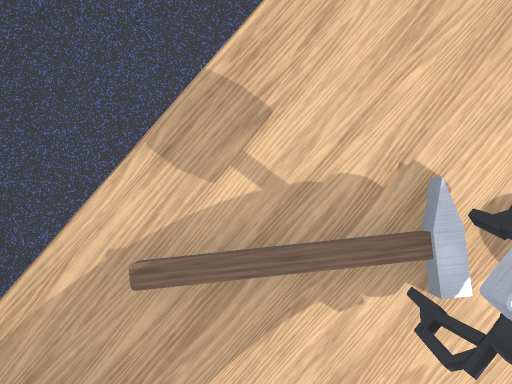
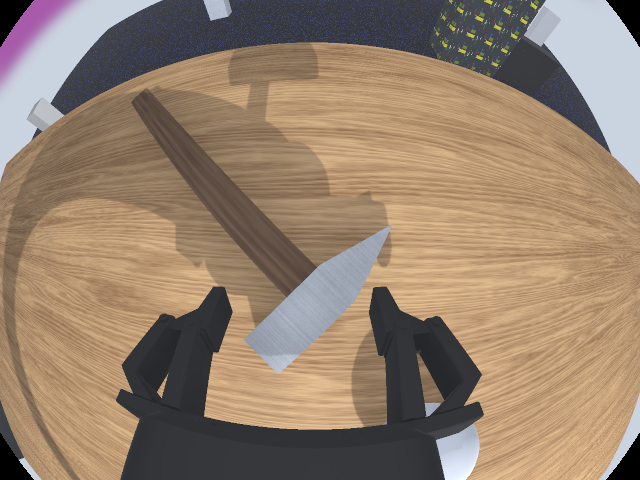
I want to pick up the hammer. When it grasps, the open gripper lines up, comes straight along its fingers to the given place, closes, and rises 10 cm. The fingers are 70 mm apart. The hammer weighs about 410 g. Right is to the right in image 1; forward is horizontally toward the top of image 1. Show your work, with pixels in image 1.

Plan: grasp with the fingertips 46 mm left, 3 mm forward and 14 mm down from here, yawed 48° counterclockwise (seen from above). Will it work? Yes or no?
Open fingertips: [372, 206] and [388, 292]
Their height above the table: 11 mm
Way in: clear.
The fingers overlap it by 15 mm from their tips.
Width at the pads: 22 mm
Once gripped, the pads press on it head-on.
Weight: about 410 g
Center of mass: [420, 249]
The pads can hold that.
Answer: Yes
